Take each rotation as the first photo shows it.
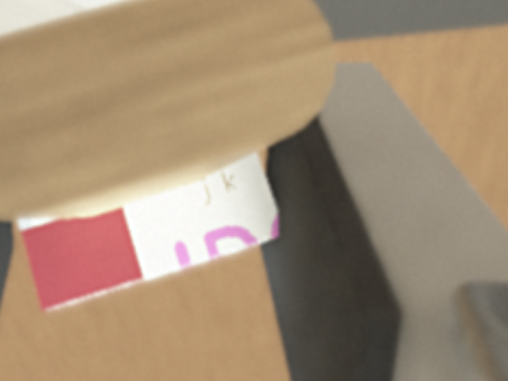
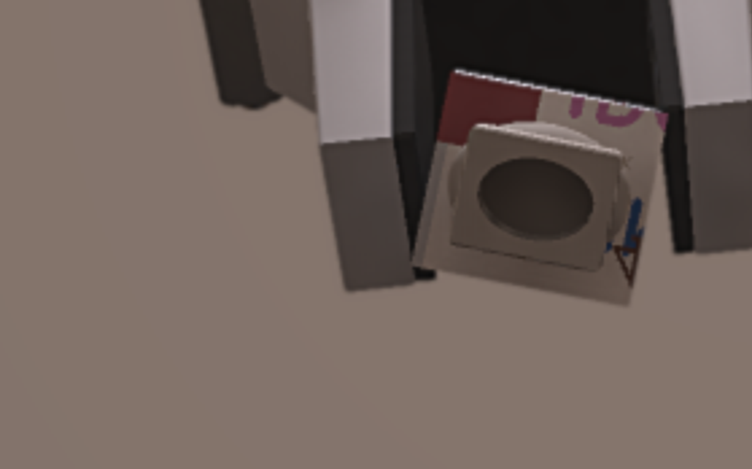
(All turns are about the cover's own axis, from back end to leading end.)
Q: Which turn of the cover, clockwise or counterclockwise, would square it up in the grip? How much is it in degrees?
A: 17.0 deg clockwise
